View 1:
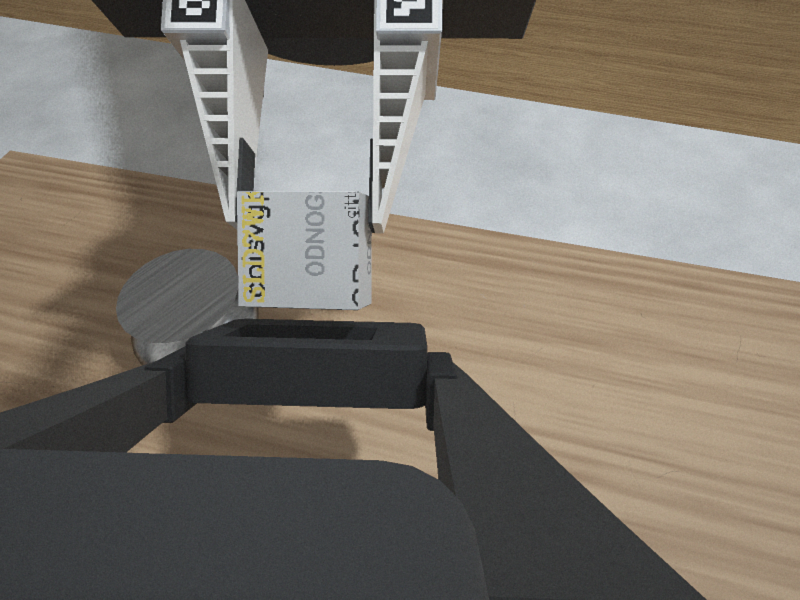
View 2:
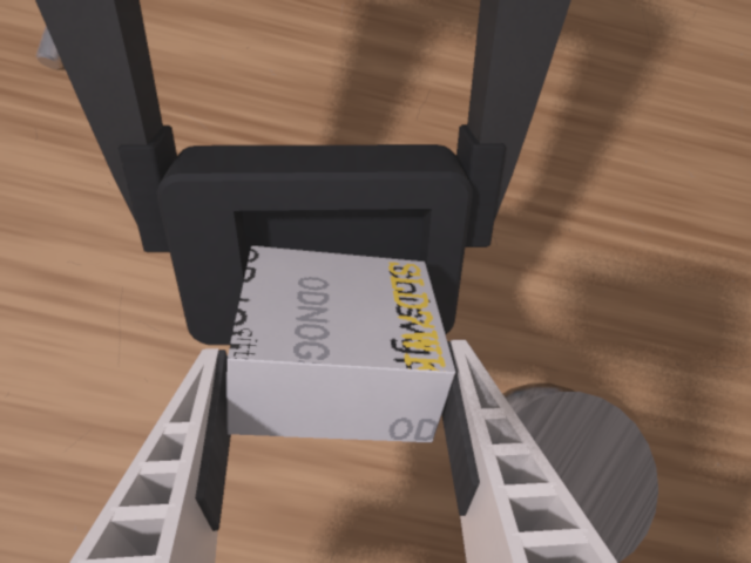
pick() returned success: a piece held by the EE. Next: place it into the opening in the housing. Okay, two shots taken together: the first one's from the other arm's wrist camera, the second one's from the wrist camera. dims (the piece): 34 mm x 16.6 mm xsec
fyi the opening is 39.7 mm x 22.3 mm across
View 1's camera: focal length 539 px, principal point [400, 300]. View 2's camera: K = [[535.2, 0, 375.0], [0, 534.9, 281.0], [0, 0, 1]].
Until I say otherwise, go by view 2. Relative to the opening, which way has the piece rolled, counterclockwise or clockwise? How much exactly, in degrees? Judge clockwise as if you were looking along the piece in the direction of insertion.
Clockwise, 8°

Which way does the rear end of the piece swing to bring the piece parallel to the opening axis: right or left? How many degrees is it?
Left, 1°

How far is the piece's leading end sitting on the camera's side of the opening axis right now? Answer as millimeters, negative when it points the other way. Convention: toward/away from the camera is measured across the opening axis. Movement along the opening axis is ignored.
-3

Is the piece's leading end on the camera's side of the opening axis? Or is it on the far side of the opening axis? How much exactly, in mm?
Far side, 3 mm

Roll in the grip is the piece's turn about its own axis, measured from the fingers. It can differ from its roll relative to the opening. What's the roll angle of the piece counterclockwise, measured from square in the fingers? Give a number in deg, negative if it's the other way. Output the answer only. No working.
-8
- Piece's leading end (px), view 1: [307, 305]
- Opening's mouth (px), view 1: [305, 331]
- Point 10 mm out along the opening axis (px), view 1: [305, 296]
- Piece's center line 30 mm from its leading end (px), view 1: [306, 199]
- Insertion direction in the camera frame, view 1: [-0.02, 1.00, 0.10]
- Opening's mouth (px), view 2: [335, 256]
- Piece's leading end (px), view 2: [335, 287]
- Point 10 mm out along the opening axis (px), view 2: [335, 283]
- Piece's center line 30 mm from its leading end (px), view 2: [338, 397]
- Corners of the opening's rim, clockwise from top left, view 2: [233, 210], [431, 208], [423, 296], [246, 300]
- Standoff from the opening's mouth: 7 mm
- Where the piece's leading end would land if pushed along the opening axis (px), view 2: [335, 268]
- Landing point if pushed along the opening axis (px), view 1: [307, 330]
